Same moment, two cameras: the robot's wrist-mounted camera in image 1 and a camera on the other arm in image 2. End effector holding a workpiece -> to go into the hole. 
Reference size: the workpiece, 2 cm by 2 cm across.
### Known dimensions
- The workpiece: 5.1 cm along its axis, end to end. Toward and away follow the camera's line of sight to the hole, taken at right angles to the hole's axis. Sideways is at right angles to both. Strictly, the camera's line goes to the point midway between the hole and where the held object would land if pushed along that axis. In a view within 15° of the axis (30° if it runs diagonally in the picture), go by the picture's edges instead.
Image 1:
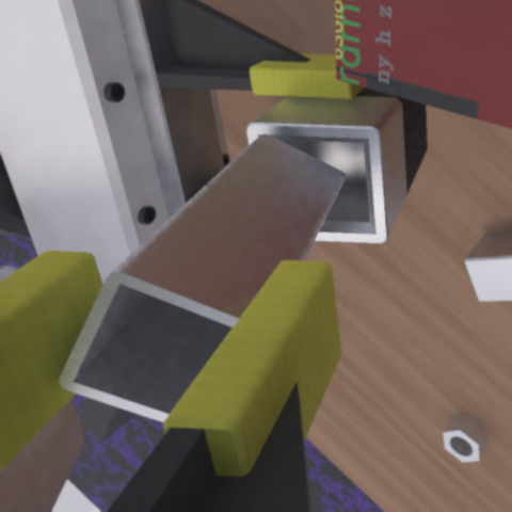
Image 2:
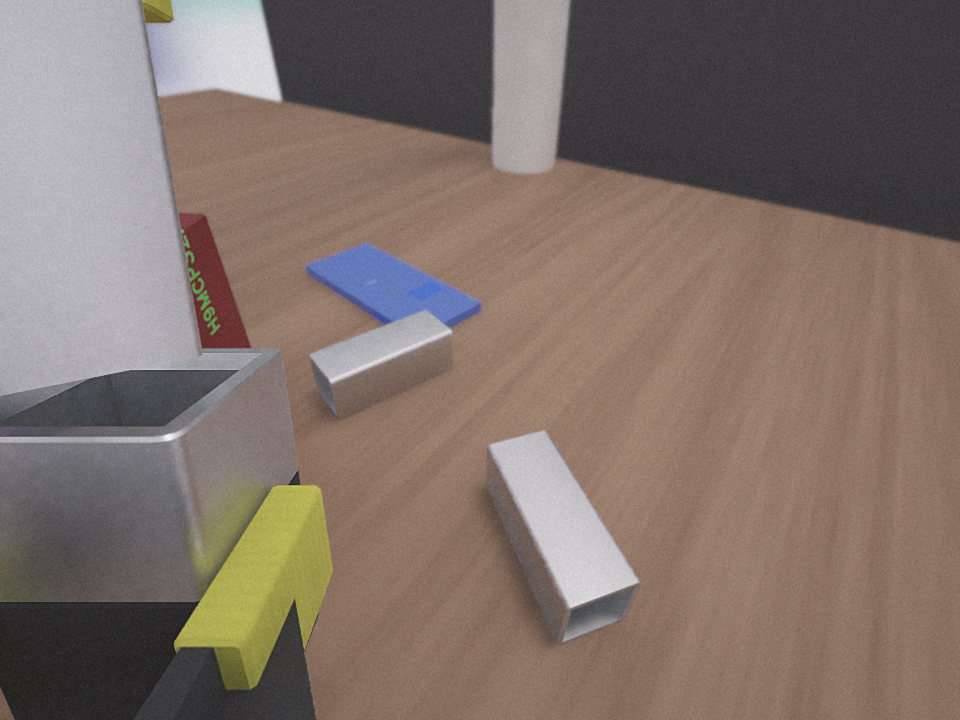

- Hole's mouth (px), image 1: [319, 186]
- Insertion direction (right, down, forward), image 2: [0.00, 0.94, 0.33]
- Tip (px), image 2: [74, 366]
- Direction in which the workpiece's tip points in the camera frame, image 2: [0.05, 0.98, 0.21]
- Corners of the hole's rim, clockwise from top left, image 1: [267, 143], [360, 146], [367, 227], [280, 223]
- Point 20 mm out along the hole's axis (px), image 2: [86, 223]
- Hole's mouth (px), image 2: [126, 383]
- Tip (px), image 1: [285, 189]
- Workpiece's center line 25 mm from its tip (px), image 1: [241, 250]
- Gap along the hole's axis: 4.3 mm
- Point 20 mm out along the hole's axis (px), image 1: [280, 234]
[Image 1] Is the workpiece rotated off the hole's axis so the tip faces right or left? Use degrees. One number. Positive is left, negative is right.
4
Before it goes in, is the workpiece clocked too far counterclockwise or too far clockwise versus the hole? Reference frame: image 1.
clockwise
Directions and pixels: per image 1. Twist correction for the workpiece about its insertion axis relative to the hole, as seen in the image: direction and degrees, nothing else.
counterclockwise 31°
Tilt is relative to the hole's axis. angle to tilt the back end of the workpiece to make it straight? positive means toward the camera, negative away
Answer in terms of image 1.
-7°
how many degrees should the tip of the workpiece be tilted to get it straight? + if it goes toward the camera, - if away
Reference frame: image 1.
+7°
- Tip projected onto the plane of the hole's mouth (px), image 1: [294, 180]
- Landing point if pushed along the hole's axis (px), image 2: [83, 400]
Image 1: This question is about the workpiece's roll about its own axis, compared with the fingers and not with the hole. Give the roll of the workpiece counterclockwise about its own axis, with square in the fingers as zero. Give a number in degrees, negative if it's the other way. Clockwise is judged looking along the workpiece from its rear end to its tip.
-30
